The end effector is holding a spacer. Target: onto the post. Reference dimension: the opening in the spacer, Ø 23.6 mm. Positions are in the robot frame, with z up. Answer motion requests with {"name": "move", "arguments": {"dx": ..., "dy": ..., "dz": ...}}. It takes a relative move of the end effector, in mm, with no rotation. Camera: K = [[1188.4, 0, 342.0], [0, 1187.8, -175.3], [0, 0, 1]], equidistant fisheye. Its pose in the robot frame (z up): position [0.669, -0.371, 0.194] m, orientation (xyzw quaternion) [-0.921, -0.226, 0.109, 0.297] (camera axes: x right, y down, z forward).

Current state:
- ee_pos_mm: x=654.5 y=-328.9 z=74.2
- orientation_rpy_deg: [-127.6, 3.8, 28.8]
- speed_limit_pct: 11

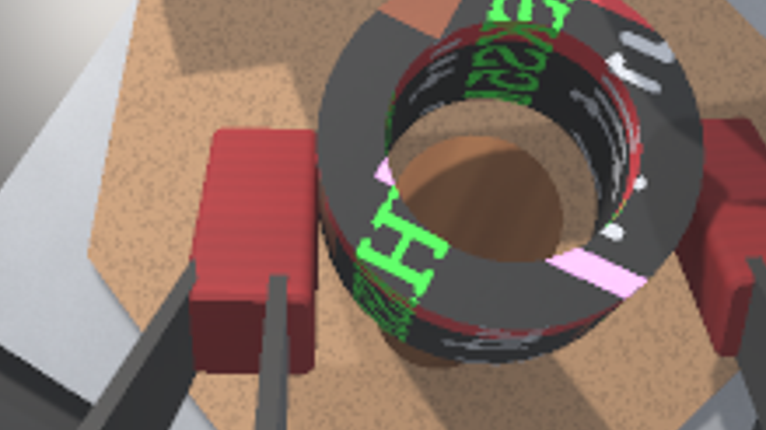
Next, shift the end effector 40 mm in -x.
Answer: {"name": "move", "arguments": {"dx": -40.0, "dy": 0.0, "dz": 0.0}}

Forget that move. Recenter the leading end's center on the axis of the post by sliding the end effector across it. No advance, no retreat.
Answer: {"name": "move", "arguments": {"dx": -0.6, "dy": 1.1, "dz": 0.0}}
